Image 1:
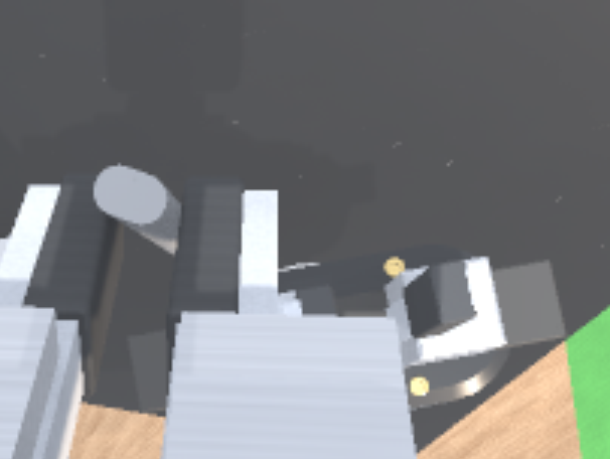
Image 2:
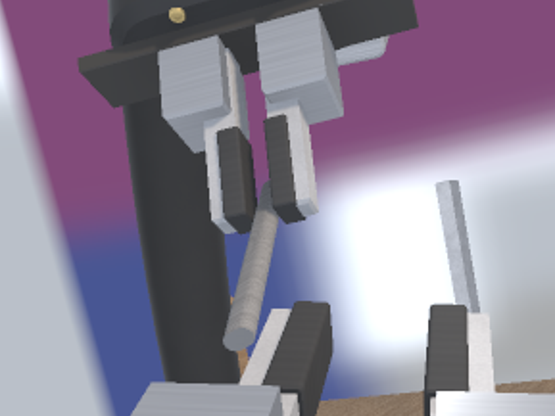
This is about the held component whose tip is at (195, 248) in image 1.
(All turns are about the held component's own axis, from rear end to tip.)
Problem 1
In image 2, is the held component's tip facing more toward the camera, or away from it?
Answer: Toward
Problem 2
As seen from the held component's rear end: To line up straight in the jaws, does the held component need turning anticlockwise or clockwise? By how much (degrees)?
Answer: 19° anticlockwise
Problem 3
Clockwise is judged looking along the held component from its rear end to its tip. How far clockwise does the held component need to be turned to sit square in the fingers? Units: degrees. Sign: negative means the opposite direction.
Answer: -19
